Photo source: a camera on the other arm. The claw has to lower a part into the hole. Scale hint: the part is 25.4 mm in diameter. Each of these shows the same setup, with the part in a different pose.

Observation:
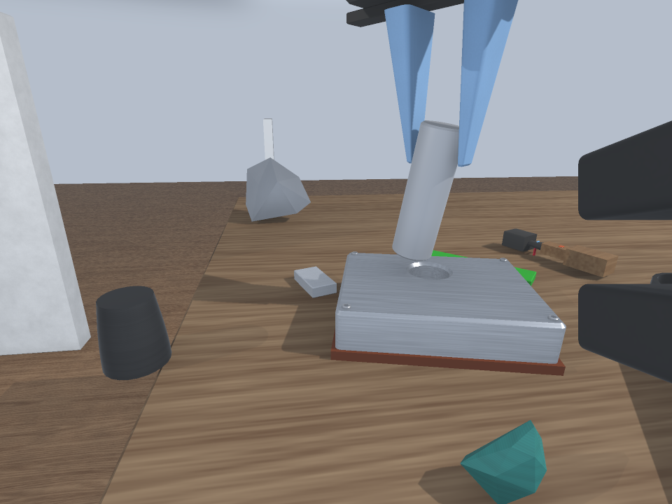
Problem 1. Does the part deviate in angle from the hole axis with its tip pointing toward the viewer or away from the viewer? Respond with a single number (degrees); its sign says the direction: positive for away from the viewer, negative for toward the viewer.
+5

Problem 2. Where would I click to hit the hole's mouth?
[429, 270]

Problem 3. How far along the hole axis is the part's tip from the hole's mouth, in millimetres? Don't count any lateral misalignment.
12.5 mm

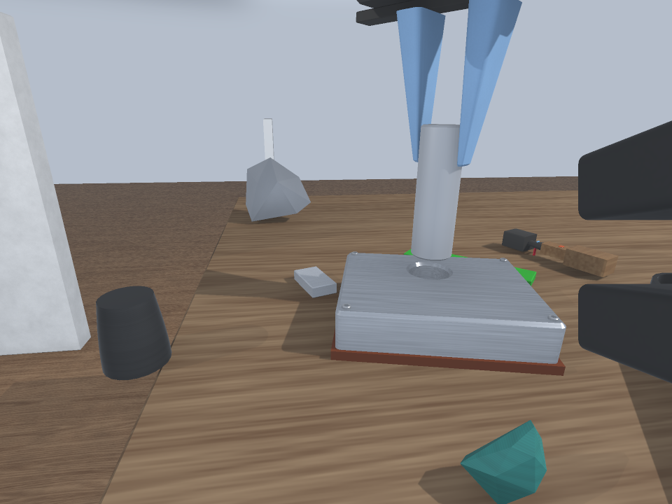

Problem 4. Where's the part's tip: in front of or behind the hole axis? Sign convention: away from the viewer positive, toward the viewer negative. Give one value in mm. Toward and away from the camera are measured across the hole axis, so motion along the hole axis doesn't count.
0.0

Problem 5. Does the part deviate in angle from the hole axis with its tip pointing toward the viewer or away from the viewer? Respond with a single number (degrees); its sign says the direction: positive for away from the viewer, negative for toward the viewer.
0

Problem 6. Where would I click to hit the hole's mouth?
[429, 270]

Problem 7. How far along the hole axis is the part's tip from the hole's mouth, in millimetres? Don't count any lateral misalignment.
11.1 mm

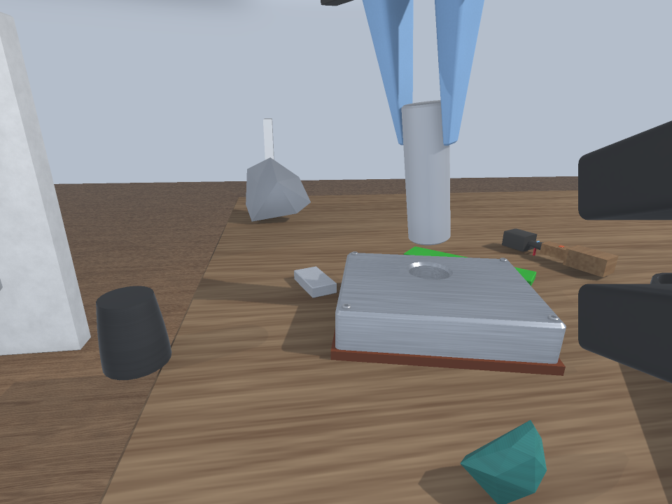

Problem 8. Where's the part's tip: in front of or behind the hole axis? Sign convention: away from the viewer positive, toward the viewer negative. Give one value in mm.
-3.8

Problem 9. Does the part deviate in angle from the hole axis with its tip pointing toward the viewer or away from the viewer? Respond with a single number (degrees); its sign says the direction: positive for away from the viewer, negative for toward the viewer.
+6

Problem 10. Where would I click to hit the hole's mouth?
[429, 270]

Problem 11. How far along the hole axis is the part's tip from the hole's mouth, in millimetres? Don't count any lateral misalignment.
23.2 mm

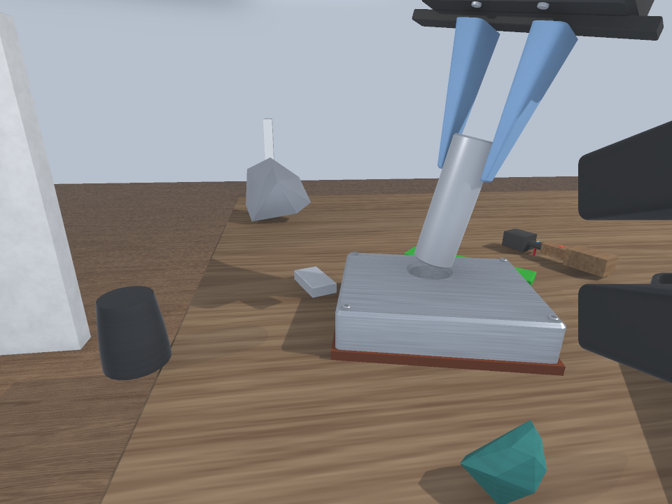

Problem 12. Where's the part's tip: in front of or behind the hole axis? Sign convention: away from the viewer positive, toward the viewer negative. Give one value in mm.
+2.7

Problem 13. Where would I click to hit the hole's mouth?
[429, 270]

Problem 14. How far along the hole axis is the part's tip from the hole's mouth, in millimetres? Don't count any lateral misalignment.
5.8 mm

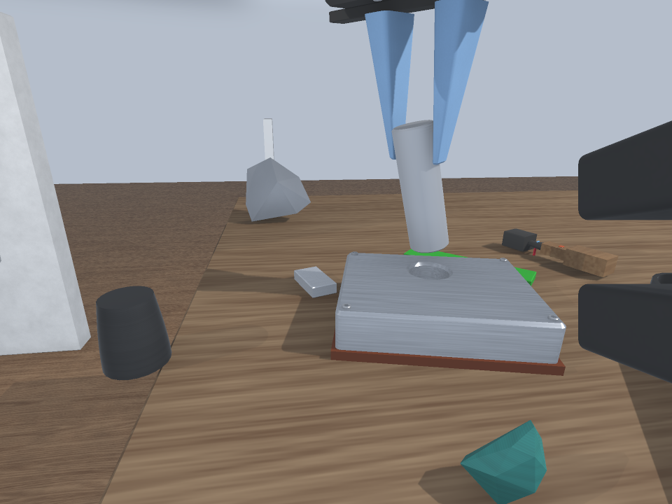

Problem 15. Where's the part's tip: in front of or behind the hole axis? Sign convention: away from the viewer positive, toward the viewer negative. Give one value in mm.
+12.4

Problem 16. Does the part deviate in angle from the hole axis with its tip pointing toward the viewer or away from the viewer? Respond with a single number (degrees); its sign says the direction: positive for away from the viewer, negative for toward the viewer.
+7

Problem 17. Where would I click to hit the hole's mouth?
[429, 270]

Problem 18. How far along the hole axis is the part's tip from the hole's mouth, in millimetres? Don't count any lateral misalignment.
13.0 mm

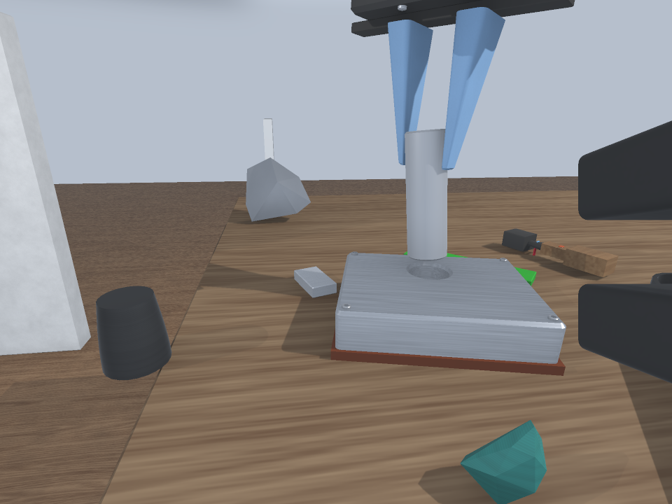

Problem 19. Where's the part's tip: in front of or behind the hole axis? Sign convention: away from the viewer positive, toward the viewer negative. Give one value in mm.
+5.3

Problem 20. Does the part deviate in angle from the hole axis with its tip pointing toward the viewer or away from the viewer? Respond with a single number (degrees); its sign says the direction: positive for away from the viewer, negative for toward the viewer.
-3

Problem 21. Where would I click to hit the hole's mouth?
[429, 270]

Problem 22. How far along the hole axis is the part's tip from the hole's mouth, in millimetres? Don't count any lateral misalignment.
7.9 mm

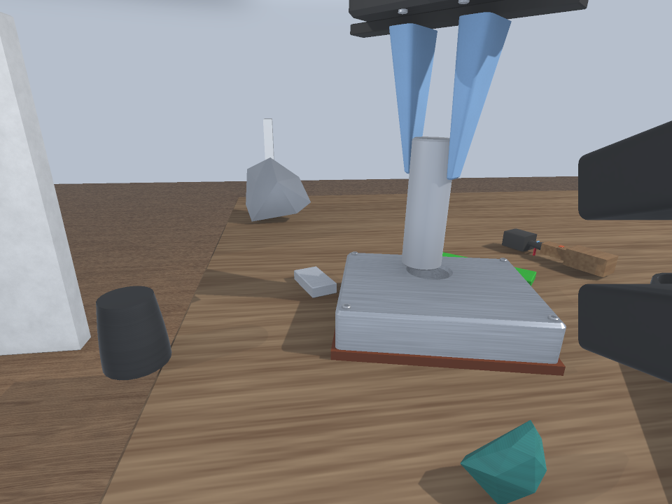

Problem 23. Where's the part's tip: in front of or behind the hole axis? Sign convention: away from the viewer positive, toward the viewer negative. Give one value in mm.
+1.3

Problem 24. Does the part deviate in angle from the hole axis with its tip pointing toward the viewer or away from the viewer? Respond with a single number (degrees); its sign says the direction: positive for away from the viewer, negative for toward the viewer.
0

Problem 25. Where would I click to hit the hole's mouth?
[429, 270]

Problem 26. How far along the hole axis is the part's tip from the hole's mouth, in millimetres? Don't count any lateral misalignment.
3.6 mm
